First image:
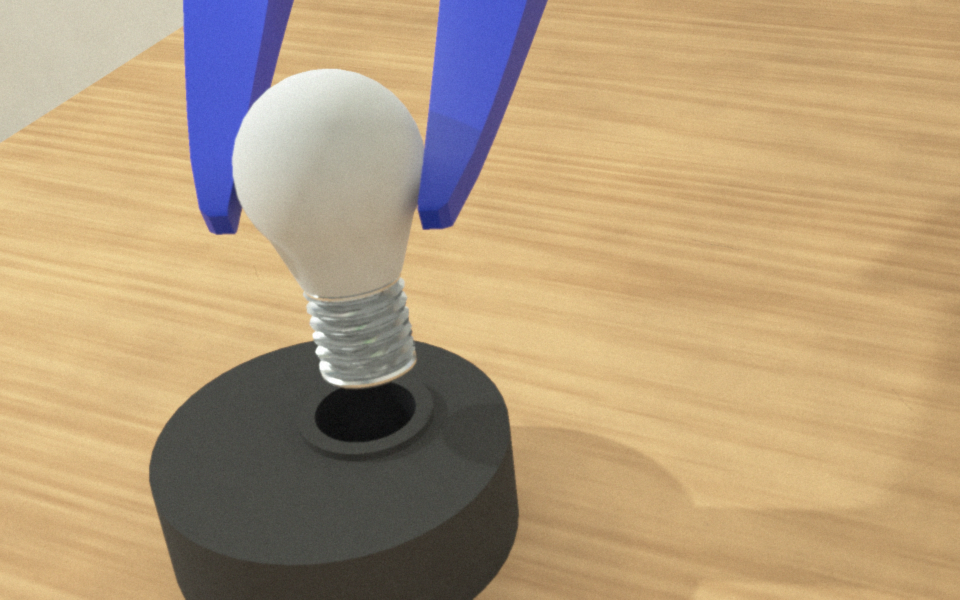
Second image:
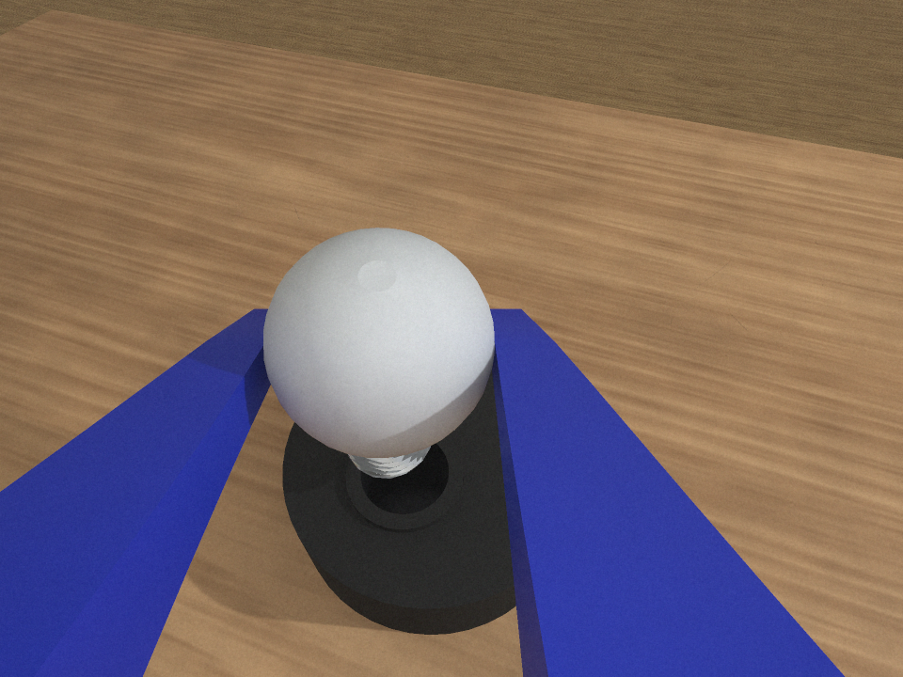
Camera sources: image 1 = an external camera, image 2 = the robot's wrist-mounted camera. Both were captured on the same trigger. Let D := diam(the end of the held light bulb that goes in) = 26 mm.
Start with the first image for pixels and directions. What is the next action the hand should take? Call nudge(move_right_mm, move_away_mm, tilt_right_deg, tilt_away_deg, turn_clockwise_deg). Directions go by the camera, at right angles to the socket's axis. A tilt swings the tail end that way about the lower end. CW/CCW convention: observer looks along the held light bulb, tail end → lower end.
nudge(-3.0, 4.1, 2, -10, 0)
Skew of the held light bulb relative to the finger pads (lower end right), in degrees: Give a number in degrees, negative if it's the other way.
4
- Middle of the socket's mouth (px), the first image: (365, 410)
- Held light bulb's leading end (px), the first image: (369, 367)
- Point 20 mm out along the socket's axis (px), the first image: (354, 349)
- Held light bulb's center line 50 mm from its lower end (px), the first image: (334, 186)
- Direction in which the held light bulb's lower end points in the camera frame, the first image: [0.15, 0.91, 0.39]
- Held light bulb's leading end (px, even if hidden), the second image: (388, 436)
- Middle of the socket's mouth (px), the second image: (404, 471)
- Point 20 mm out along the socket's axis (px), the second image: (400, 439)
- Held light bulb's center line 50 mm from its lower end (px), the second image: (382, 354)
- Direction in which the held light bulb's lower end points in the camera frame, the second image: [-0.07, 0.50, 0.86]
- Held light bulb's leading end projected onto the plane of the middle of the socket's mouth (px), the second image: (392, 462)
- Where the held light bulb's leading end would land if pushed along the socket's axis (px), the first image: (378, 417)
